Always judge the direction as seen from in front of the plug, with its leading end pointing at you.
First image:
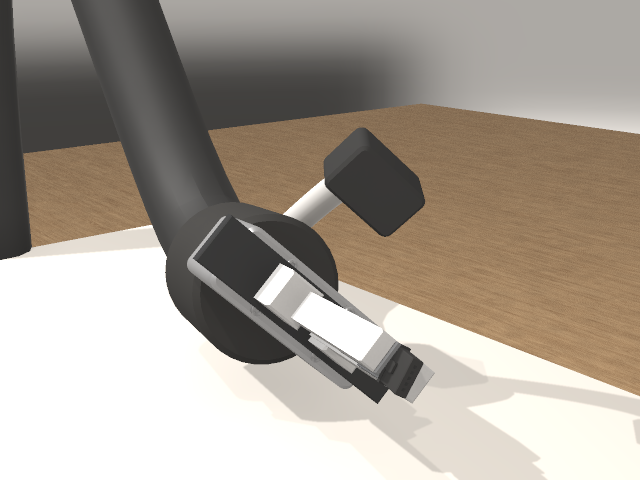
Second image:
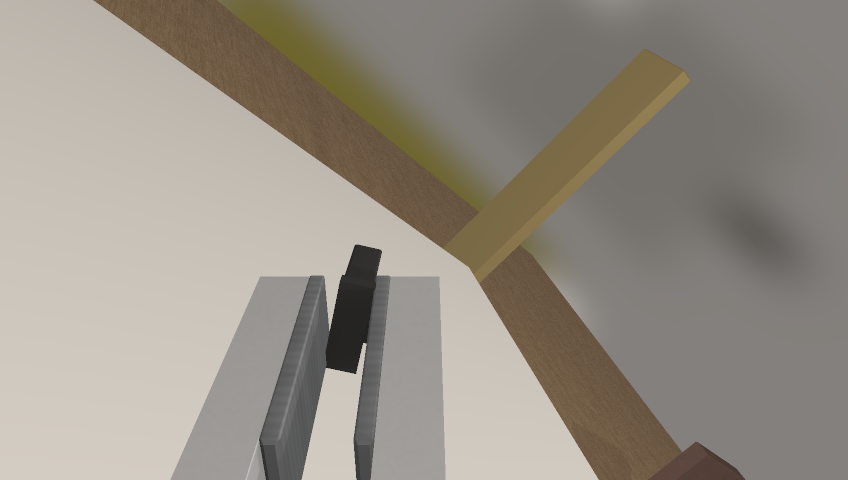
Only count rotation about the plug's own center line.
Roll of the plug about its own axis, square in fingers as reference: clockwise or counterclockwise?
counterclockwise
